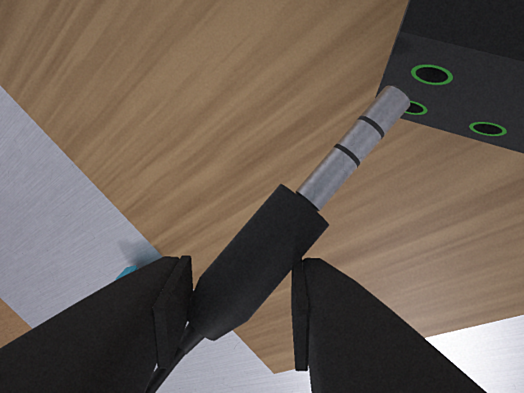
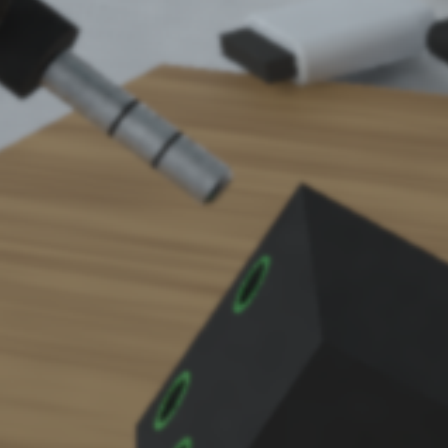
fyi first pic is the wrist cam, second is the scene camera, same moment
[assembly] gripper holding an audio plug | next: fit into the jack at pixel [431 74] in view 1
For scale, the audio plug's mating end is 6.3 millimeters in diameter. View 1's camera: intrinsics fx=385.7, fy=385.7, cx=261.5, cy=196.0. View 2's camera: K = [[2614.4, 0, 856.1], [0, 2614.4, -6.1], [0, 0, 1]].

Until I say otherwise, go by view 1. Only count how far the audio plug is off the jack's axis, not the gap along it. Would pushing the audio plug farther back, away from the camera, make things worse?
No

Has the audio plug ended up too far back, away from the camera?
No

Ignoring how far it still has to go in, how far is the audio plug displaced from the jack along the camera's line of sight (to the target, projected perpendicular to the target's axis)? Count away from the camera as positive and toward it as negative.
-8.5 mm

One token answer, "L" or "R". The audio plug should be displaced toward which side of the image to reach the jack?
R

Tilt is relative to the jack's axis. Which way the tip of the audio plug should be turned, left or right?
It should be turned to the left.

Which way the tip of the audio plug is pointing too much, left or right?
It points too much to the right.

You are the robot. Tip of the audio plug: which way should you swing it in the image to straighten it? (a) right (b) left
b
